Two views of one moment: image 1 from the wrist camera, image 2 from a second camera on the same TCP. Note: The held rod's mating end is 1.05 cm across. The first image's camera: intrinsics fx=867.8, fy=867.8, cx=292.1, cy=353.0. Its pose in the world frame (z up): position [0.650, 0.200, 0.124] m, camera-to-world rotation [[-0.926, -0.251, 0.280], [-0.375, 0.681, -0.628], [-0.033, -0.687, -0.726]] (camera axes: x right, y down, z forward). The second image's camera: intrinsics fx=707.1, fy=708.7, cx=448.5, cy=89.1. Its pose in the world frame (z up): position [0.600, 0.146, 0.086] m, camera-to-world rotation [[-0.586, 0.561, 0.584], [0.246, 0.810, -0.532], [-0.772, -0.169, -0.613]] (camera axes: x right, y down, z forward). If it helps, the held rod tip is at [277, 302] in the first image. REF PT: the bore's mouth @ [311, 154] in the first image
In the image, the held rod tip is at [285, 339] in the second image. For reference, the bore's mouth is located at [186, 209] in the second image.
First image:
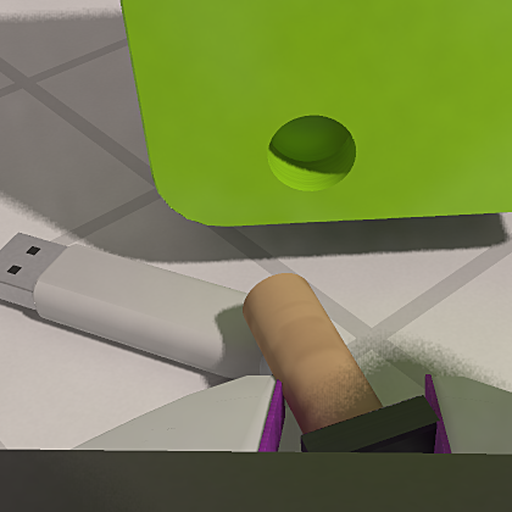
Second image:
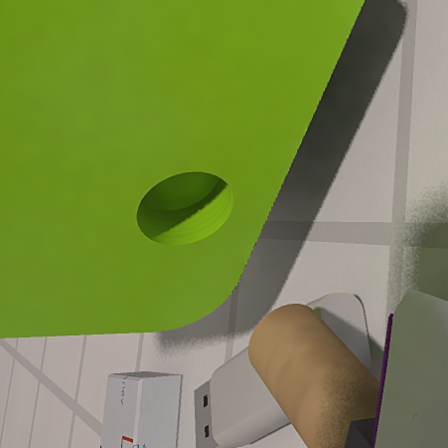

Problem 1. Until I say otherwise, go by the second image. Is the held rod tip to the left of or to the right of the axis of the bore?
right
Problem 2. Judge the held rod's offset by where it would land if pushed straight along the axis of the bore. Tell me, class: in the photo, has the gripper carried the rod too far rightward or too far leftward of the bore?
It has carried it too far rightward.
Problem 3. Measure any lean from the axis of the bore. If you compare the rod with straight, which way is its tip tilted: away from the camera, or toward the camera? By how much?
Away from the camera, 16 degrees
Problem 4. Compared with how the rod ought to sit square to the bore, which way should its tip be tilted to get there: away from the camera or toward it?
Toward it
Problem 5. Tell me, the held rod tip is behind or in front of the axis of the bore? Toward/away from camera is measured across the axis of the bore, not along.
behind
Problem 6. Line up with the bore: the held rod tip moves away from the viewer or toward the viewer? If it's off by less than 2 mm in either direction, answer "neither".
toward
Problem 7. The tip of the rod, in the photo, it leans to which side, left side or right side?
left
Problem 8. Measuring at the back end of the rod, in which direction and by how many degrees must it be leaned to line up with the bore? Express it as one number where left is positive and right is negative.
+9°
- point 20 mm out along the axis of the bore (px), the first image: [320, 239]
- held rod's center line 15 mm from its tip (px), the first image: [316, 372]
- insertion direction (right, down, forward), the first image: [-0.04, -0.72, 0.69]
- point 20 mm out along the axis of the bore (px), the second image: [218, 312]
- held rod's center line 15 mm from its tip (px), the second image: [334, 401]
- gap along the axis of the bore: 19 mm
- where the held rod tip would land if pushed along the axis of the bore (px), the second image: [249, 245]
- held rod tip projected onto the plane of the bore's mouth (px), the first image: [274, 219]
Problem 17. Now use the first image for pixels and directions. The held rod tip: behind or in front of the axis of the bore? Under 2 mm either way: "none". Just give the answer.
behind
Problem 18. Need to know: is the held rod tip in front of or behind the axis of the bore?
behind
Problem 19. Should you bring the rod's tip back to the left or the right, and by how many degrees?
The right, 19°
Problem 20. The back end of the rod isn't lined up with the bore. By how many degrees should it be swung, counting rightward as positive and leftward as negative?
-19°
